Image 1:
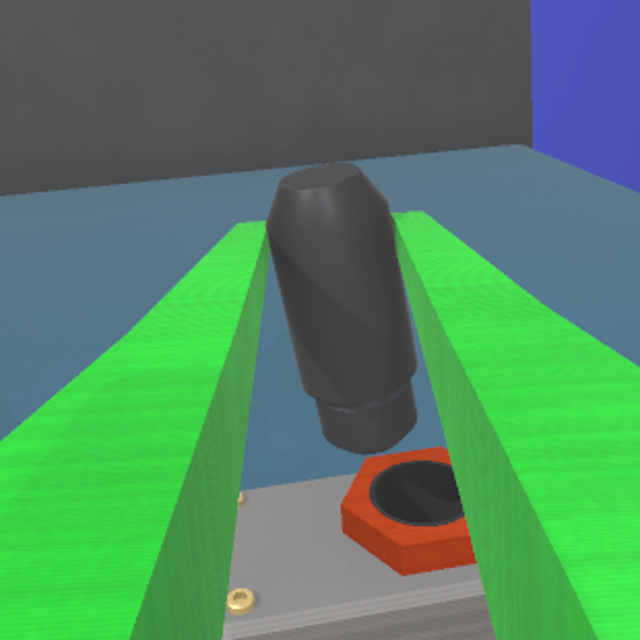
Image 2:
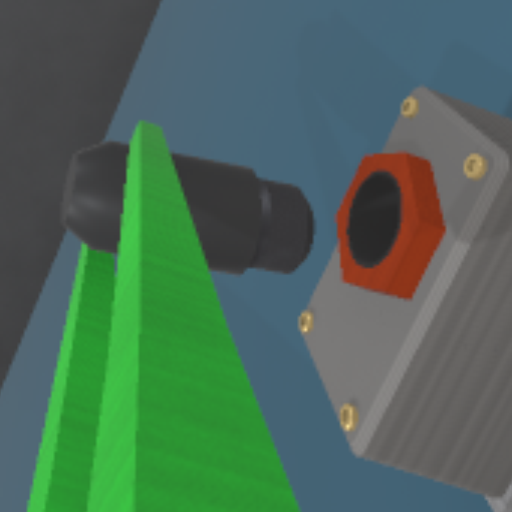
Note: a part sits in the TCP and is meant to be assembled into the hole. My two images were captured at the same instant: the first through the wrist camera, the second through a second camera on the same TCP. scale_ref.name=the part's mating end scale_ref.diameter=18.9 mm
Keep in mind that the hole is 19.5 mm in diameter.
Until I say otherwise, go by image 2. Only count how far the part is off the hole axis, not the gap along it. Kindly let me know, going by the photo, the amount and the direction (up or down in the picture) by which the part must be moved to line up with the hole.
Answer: Up, 7.7 mm
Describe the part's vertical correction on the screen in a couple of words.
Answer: Move it up
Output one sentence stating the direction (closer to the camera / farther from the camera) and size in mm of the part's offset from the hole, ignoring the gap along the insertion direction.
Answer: The part is 5.3 mm farther from the camera.
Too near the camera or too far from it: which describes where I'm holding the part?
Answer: Too far from it.
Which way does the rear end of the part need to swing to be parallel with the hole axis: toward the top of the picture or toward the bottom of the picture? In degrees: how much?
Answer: Up, 7.9 deg
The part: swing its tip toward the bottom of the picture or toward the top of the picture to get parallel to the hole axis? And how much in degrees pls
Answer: Down, 7.9 deg
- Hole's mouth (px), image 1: (422,491)
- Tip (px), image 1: (372,433)
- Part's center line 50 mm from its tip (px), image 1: (322,192)
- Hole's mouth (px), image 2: (373,217)
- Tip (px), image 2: (301,230)
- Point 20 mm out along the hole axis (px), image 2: (291,189)
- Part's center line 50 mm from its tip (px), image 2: (83,190)
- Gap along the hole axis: 13.0 mm
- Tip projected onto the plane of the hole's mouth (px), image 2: (353,248)
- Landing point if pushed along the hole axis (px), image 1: (375,493)
